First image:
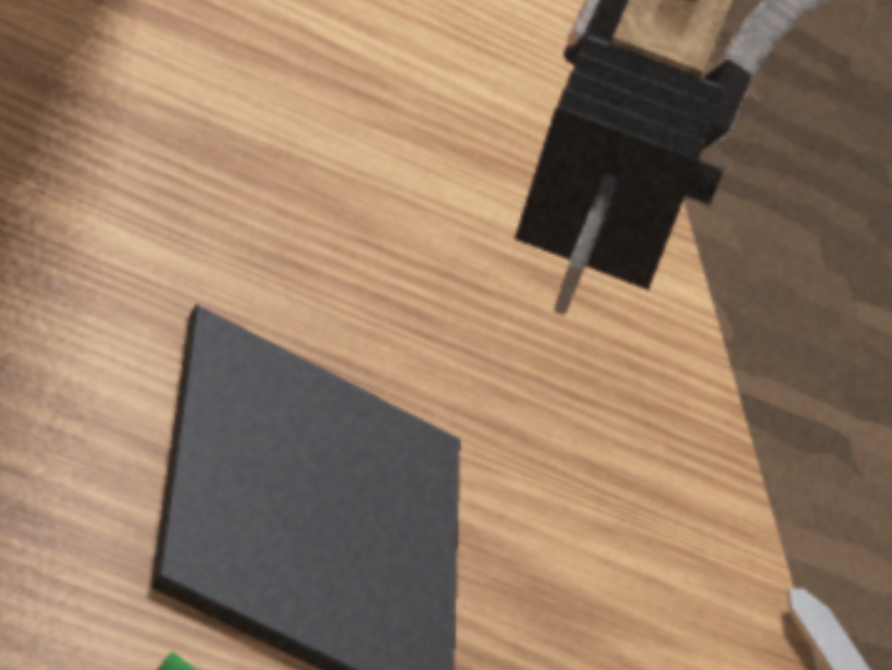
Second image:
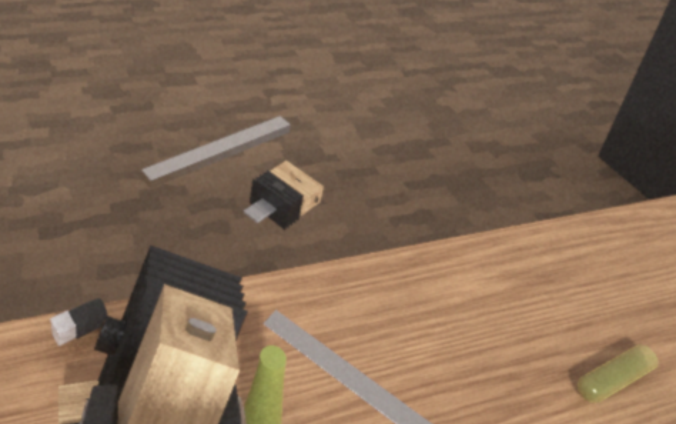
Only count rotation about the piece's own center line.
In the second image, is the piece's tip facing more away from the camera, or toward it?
Away
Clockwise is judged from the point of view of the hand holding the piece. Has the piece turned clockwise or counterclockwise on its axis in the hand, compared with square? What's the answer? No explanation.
Clockwise
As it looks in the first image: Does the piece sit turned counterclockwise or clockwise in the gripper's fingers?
Counterclockwise
